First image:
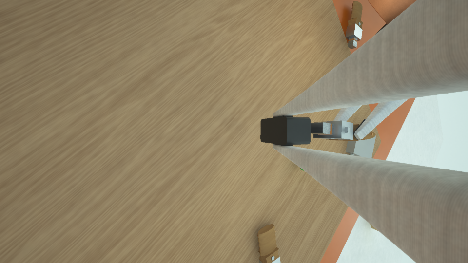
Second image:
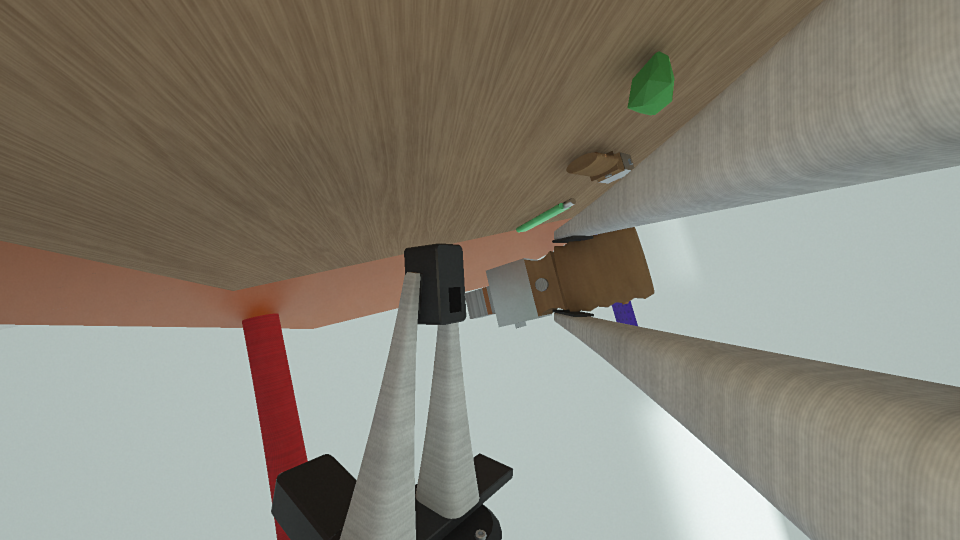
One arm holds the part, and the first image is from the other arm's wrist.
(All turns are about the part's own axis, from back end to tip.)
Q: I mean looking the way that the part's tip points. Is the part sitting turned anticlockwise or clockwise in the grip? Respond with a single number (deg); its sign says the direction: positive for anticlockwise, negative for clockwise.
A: -1
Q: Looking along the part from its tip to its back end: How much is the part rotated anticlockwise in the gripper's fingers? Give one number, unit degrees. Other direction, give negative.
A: 1
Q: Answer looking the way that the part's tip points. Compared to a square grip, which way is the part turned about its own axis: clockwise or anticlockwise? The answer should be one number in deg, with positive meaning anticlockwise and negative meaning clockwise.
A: -1
